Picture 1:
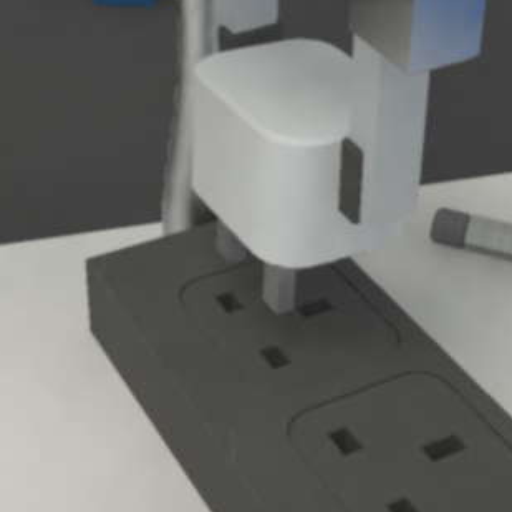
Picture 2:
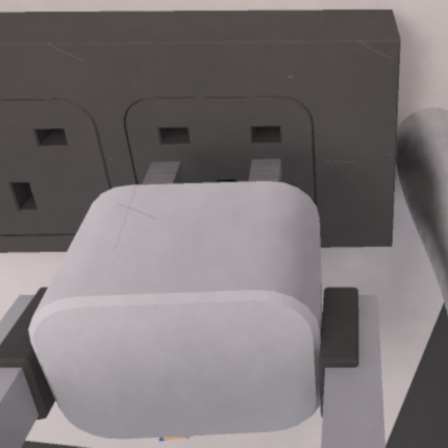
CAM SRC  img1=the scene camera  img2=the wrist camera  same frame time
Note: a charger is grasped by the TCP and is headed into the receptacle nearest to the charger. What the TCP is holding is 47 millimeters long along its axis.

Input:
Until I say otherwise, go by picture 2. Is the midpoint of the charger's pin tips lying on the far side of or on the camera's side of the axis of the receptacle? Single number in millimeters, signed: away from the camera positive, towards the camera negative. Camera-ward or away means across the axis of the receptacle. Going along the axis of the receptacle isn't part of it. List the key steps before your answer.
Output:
Picture 2: tip at (222,200), receptacle at (224,169)
Picture 1: tip at (289,269), receptacle at (287,315)
Let g be the gap along the axis, d the offset away from picture 2's camera, and s the offset to the right in picture 2
s ≈ 1.7 mm
In picture 2 it looks 7.0 mm out along the axis: 0.56 g + 0.83 d - 0.01 s = 7.0
In picture 1 it looks 10.4 mm out along the axis: 0.78 g + 0.13 d + 0.62 s = 10.4
Solving: g = 11.9 mm, d = 0.4 mm
Answer: 0.4

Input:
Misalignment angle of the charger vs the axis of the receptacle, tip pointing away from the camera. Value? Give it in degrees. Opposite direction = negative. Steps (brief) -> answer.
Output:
If it were straight, the charger would be seen about 37° from end-on
It's seen about 39° from end-on
Its rear end leans 39 - 37 = 2° away from the camera, so its tip points towards the camera
Answer: -2

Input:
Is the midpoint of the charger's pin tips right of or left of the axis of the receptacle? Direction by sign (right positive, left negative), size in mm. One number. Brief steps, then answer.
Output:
Tip at (222,200), receptacle at (224,169)
Gap along the axis ≈ 12.0 mm
Pushed straight in, it lands at (230,172)
Its miss has a component of 7.0 px right
Scale that way ≈ 4.08 px/mm
Offset = 7.0 / 4.08 = 1.7 mm
Answer: 1.7

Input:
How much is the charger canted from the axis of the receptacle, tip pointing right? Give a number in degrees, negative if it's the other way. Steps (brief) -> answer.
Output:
Tip at (222,200)
30 mm back along its center line: (200,298)
If it were straight, that would be at (195,293)
The difference has a component of 6.6 px right
At about 5.42 px/mm, that's 6.6 / 5.42 = 1.2 mm
Its rear end leans asin(1.2 / 30) = 2° that way, so its tip points left
Answer: -2

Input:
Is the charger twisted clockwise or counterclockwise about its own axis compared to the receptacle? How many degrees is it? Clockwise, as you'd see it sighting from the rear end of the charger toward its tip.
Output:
0°

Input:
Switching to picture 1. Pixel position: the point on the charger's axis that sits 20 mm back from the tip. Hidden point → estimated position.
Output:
(295,194)

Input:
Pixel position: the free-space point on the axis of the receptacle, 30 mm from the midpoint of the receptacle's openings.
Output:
(292,208)

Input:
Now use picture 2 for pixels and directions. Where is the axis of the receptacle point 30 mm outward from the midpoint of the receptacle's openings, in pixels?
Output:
(199,247)

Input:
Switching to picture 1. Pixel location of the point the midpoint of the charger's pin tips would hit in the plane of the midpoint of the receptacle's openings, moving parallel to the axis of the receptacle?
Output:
(288,311)
